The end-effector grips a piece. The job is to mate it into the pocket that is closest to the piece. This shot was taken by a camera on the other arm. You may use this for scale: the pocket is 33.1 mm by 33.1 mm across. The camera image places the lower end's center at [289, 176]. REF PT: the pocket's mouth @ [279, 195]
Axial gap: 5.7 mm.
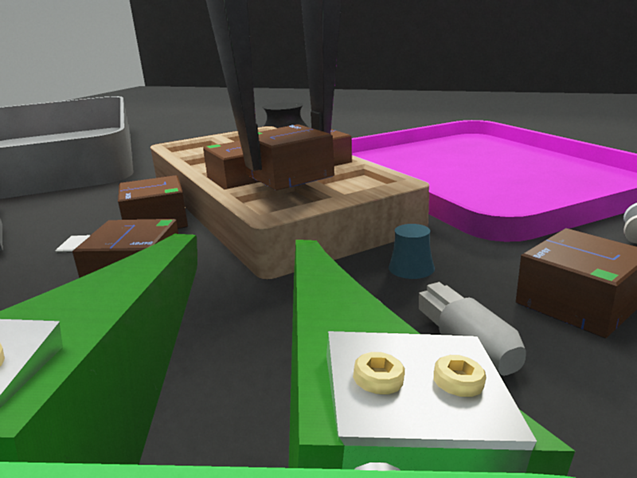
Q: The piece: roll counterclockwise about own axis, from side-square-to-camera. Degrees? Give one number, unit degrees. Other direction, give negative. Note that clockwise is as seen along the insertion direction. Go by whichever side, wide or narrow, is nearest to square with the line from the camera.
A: 27.0

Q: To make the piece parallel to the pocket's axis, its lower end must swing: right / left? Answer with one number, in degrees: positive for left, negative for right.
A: 0.5

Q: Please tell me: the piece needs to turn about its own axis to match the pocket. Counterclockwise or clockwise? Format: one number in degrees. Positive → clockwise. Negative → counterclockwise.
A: 1.6

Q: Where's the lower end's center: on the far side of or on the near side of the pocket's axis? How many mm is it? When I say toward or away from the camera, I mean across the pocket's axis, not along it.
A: 11 mm to the far side
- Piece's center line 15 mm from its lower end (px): [287, 146]
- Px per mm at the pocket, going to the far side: 0.7
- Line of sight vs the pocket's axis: 71.3 degrees
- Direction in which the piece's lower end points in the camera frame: [0.06, 0.91, 0.41]
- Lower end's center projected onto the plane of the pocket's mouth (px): [290, 187]
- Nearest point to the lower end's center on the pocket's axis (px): [278, 183]
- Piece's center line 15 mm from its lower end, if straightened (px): [287, 146]
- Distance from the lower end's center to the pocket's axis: 13 mm
